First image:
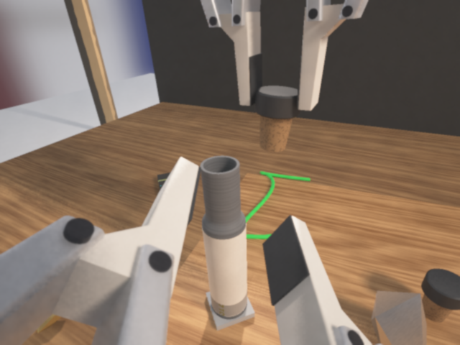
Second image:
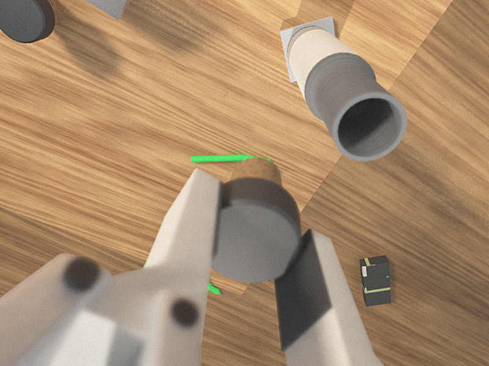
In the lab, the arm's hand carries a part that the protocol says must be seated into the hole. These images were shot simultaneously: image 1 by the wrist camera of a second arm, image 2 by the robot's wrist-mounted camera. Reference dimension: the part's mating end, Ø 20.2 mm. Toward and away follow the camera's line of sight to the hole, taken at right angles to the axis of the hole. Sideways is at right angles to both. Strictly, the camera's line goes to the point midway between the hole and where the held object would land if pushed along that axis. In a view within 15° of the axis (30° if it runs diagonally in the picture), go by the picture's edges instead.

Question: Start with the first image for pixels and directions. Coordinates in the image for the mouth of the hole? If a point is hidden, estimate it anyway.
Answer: (219,164)

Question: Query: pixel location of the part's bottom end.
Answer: (272,146)

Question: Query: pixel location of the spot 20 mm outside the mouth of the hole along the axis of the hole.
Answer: (217,133)

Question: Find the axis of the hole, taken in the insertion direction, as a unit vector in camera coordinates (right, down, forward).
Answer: [0.04, 0.87, 0.50]

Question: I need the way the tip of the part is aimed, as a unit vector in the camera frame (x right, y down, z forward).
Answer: [-0.03, 0.86, 0.51]

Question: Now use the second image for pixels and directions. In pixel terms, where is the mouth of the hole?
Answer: (369,128)

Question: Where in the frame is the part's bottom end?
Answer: (256,179)

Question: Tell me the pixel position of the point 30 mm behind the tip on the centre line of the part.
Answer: (250,230)

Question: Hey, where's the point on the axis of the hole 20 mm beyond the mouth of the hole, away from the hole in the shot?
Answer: (389,155)

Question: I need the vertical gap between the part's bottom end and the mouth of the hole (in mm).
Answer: 0.8 mm

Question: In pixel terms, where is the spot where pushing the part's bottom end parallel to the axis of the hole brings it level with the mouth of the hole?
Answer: (256,178)

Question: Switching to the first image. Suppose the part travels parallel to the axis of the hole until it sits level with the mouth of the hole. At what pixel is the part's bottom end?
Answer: (272,147)

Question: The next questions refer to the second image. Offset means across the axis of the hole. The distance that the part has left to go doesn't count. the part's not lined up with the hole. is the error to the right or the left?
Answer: to the left

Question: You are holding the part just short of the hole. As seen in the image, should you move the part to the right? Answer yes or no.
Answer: Yes

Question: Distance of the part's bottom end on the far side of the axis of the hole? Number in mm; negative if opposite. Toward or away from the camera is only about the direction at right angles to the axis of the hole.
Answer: 4.3

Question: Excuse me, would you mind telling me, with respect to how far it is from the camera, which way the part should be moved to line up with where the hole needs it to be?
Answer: Nearer the camera

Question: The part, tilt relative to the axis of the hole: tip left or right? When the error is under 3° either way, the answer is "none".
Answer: right

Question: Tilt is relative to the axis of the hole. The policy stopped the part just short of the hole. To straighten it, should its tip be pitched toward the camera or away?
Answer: Its tip should be pitched toward the camera.

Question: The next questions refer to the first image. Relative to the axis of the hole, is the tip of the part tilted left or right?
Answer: left
